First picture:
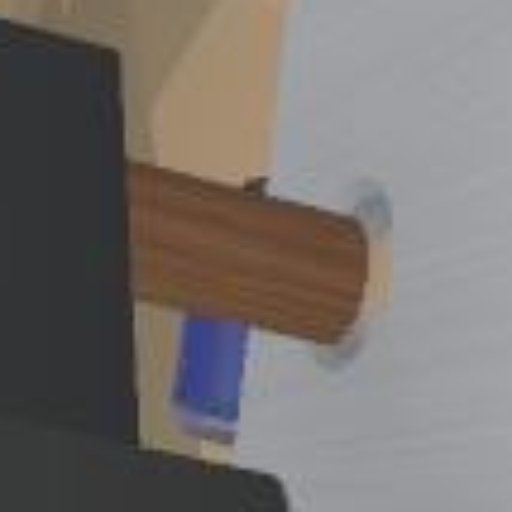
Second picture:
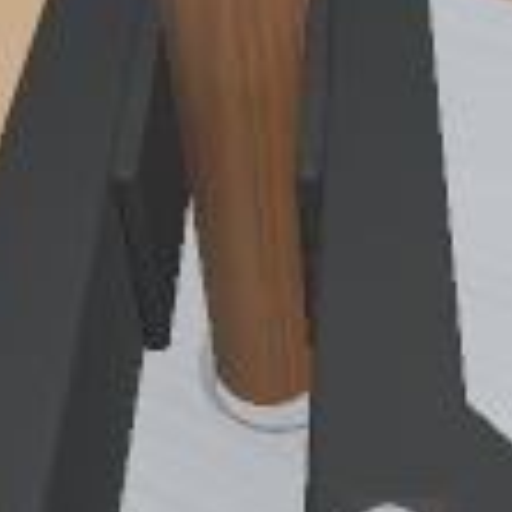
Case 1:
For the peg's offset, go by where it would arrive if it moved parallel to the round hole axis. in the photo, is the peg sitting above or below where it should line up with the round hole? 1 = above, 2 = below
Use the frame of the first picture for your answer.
2
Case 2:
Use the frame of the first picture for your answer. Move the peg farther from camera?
No
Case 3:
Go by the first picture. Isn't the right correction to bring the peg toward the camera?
Yes
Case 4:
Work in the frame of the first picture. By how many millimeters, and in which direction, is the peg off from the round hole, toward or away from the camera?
0.8 mm away from the camera
